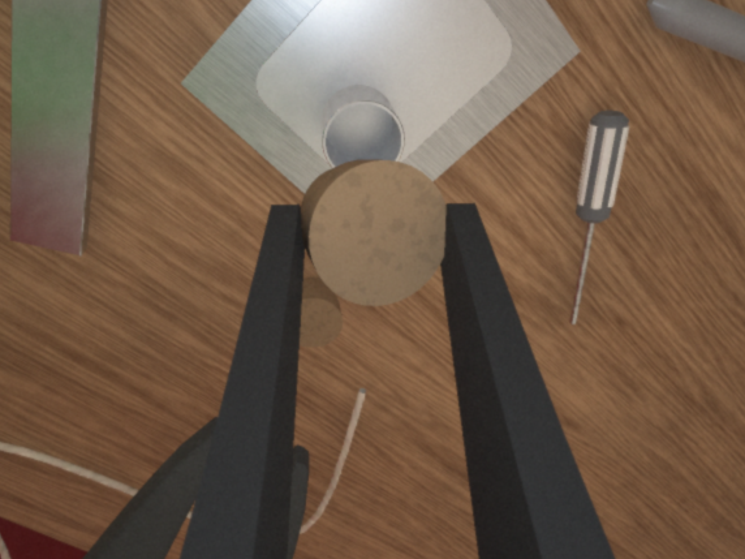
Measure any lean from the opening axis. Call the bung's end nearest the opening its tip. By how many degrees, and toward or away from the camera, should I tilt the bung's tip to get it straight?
11 degrees, toward the camera.
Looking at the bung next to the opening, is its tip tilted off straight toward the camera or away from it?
Its tip is tilted off away from the camera.
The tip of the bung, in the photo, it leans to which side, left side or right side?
left
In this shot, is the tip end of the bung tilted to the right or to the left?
It's tilted to the left.
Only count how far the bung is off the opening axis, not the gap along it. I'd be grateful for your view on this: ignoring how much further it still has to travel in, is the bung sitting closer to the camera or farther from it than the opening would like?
closer
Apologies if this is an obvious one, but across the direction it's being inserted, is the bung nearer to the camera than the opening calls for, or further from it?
nearer
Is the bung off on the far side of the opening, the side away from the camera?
No
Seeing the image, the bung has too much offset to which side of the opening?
The left
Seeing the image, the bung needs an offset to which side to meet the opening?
The right
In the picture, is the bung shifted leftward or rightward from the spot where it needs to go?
It's shifted leftward.
